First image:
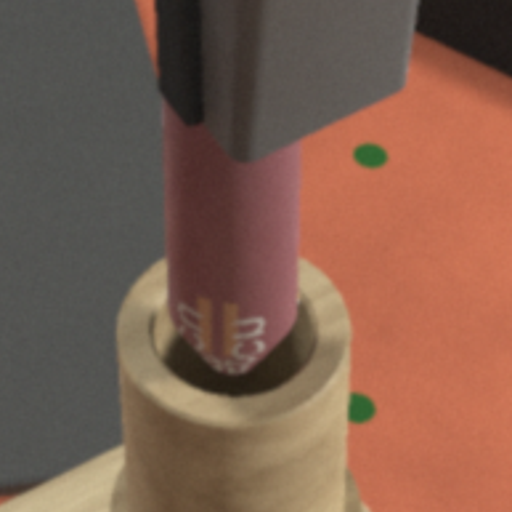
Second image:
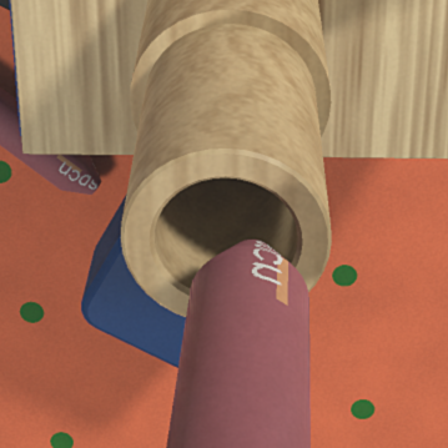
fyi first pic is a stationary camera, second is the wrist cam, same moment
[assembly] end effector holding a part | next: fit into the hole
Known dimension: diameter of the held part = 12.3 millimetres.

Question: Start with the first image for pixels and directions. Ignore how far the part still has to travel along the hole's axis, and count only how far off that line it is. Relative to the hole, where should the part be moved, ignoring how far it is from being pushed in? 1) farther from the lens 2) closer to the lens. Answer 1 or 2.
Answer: 1

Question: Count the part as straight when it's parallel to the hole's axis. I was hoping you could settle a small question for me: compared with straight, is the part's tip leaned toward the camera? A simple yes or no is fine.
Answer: Yes
